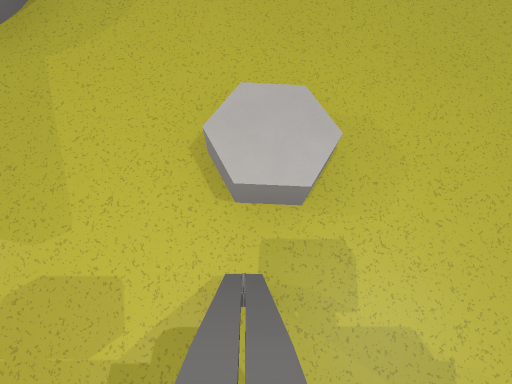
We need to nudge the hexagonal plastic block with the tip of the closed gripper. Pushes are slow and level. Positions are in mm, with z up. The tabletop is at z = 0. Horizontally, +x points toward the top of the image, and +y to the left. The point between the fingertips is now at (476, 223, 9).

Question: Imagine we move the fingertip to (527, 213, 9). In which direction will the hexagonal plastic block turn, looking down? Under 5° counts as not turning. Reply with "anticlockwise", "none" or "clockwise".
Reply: none
